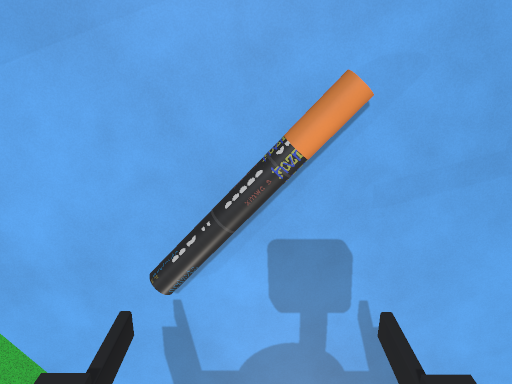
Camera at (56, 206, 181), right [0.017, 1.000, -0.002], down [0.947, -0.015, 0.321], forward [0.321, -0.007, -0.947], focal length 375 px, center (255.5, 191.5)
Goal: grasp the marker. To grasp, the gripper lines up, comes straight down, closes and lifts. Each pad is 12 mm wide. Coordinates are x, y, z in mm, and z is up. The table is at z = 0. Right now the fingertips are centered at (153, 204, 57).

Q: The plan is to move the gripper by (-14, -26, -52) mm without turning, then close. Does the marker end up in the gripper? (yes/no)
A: yes

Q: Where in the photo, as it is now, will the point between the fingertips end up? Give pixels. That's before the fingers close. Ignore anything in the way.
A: (205, 234)

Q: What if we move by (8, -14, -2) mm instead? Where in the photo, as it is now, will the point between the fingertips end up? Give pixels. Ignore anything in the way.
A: (220, 337)

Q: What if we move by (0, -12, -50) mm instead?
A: (233, 261)

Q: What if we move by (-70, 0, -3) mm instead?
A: (252, 148)

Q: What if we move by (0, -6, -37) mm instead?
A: (243, 275)

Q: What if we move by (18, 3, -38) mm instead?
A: (262, 304)

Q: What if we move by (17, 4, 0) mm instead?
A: (266, 359)
